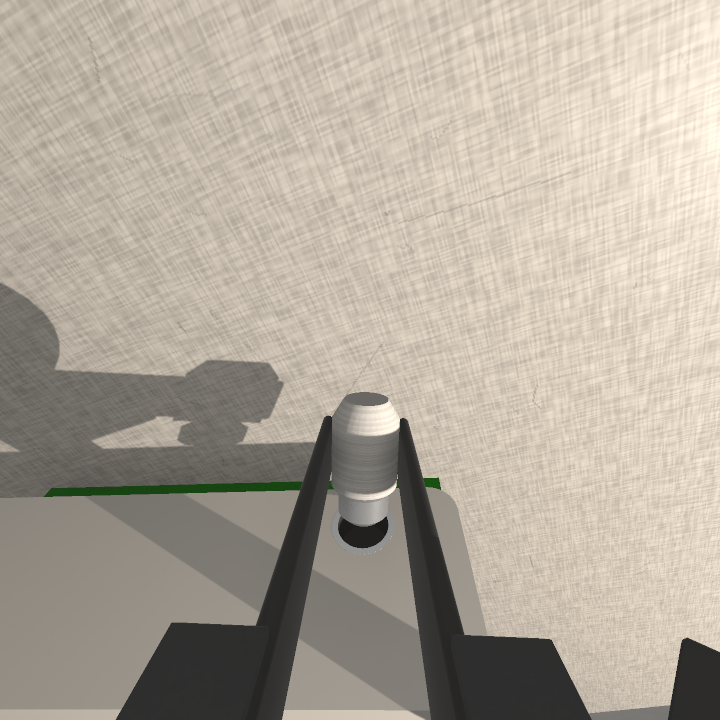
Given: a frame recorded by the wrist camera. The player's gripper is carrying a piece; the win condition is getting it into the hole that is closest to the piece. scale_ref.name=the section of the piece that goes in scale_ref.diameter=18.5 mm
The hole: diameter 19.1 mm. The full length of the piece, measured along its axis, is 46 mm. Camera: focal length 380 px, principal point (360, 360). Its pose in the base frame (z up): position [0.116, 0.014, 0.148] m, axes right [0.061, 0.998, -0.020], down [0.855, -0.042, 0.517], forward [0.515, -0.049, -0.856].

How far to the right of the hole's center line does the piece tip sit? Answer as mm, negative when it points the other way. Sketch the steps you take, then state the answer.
Tip at (362, 515), hole at (363, 524)
Gap along the axis ≈ 4.0 mm
Pushed straight in, it lands at (363, 522)
Its miss has a component of 0.7 px right
Scale that way ≈ 2.64 px/mm
Offset = 0.7 / 2.64 = 0.3 mm
Answer: +0.3
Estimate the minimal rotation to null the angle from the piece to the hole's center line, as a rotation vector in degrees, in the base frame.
[0, 19, 4]
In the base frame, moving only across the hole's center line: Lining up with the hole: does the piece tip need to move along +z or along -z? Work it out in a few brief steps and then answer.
Move right ≈ -0.3 mm, along [0.00, 1.00, -0.09]
Move to the far side ≈ -0.9 mm, along [0.00, -0.09, -1.00]
z: -0.3 × -0.09 + -0.9 × -1.0 = 0.9 mm
Answer: +z
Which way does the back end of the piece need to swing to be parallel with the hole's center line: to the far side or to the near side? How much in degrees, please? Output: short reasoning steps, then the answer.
Tip at (362, 515)
30 mm back along its center line: (365, 440)
If it were straight, that would be at (357, 457)
The difference has a component of 19.6 px to the far side
At about 2.07 px/mm, that's 19.6 / 2.07 = 9.5 mm
Its back end leans asin(9.5 / 30) = 18° that way, so its tip points to the near side
Answer: 18° to the near side
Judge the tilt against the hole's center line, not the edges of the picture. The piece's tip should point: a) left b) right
b
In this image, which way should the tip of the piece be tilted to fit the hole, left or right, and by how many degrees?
Right, 6 degrees
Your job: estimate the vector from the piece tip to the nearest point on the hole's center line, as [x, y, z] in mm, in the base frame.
[0.0, -0.2, 1.0]
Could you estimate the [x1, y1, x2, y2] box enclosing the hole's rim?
[337, 503, 388, 548]
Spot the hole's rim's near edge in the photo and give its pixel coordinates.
(365, 548)
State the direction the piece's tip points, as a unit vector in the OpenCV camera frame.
[-0.02, 0.98, 0.21]
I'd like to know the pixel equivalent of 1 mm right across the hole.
2.6
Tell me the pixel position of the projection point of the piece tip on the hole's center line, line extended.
(362, 517)
